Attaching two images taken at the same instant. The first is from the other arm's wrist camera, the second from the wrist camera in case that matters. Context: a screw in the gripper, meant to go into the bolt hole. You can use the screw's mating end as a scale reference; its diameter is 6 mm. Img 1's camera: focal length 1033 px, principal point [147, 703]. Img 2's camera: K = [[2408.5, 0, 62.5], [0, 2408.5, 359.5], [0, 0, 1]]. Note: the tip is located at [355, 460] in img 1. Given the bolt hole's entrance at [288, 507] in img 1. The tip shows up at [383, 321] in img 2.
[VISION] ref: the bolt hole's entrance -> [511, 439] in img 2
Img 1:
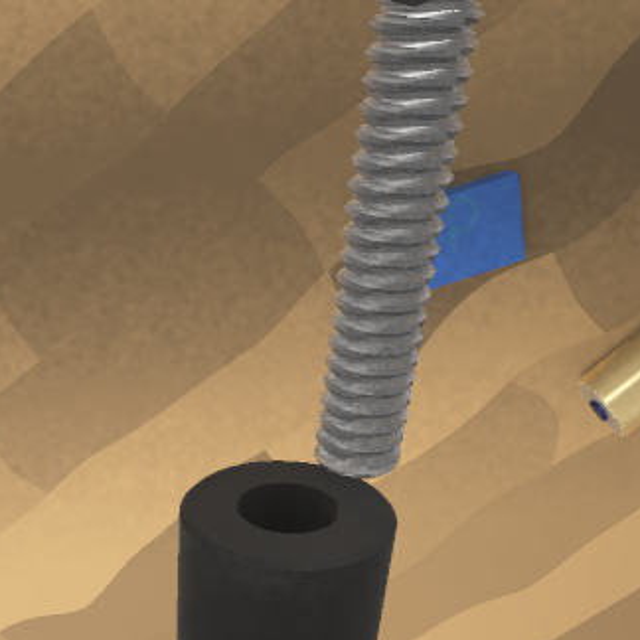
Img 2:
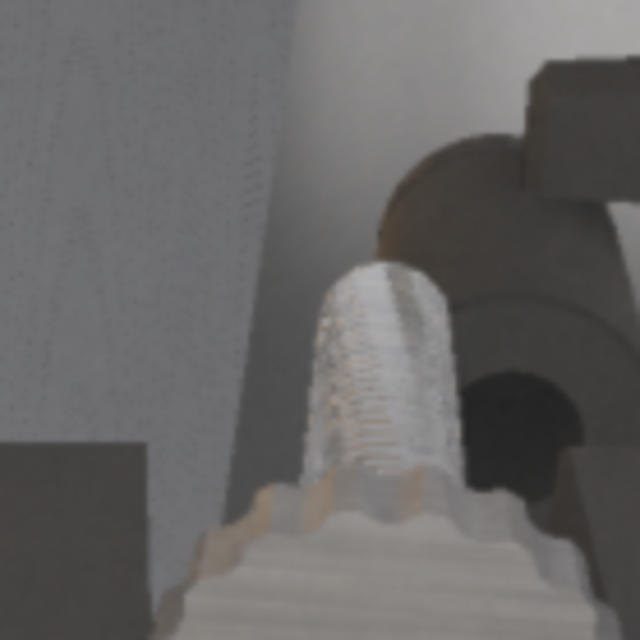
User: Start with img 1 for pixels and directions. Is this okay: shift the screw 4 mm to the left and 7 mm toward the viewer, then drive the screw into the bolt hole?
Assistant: Yes. It's already straight, so go ahead.
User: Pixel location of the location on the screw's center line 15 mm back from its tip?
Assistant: [392, 230]
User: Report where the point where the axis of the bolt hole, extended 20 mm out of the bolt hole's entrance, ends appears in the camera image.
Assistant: [321, 165]
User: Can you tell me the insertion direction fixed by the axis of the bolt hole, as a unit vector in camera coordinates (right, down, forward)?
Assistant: [0.00, 0.77, 0.64]
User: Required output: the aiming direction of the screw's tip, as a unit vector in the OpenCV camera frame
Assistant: [-0.01, 0.76, 0.65]
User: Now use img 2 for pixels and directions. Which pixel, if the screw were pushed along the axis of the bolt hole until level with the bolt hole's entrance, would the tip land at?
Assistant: [383, 320]
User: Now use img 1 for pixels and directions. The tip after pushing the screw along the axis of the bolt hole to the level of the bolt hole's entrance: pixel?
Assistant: [355, 462]
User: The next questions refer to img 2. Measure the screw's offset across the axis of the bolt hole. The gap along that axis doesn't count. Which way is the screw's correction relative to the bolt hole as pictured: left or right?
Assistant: Right
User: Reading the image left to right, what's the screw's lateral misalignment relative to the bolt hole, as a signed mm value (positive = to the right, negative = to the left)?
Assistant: -6 mm
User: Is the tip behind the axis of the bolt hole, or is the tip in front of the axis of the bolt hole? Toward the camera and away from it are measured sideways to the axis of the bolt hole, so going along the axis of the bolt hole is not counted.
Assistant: In front
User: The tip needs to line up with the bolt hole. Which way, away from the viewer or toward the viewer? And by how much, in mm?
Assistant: 6 mm away
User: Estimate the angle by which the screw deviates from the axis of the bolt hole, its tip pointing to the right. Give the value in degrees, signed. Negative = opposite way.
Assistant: -1
